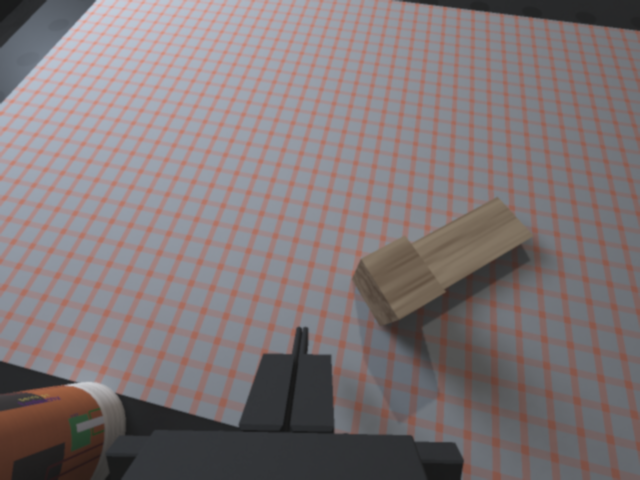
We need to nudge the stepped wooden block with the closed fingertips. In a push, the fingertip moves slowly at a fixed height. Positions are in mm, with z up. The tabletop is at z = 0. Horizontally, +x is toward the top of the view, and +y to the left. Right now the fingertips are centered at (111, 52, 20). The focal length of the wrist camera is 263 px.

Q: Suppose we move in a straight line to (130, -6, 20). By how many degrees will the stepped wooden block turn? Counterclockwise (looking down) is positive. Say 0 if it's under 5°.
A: 15

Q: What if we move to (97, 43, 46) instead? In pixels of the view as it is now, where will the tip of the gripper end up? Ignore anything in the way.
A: (318, 368)
